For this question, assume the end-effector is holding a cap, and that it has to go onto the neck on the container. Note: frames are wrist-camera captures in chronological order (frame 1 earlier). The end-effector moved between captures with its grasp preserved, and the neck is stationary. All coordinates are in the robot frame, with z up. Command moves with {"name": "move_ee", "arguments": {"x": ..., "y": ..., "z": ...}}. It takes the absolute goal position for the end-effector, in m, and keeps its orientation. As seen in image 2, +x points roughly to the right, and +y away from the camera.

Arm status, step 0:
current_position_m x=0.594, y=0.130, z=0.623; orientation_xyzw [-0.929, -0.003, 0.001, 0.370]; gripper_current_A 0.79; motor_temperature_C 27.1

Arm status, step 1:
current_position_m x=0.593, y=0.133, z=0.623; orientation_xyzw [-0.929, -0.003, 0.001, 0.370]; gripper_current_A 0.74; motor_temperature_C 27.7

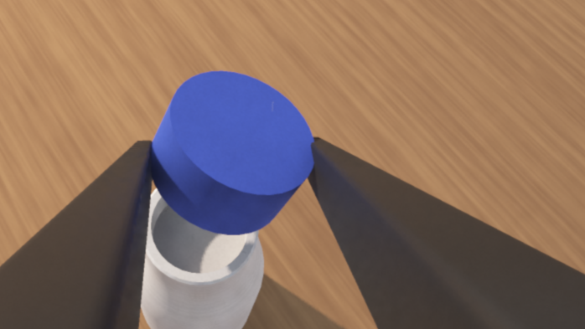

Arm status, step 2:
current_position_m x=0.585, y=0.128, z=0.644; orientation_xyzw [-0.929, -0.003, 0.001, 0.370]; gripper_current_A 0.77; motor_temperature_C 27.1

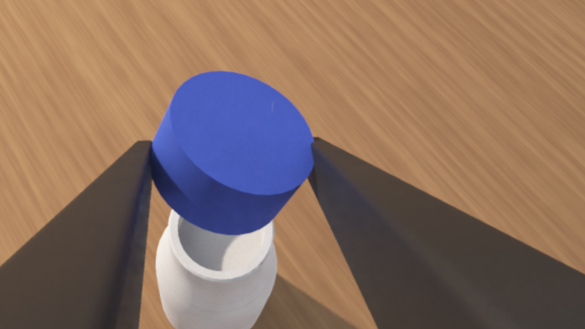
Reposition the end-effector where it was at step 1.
{"name": "move_ee", "arguments": {"x": 0.593, "y": 0.133, "z": 0.623}}
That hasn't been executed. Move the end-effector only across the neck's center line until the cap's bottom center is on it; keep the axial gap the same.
{"name": "move_ee", "arguments": {"x": 0.588, "y": 0.124, "z": 0.644}}
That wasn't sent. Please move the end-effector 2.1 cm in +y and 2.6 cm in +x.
{"name": "move_ee", "arguments": {"x": 0.611, "y": 0.149, "z": 0.644}}
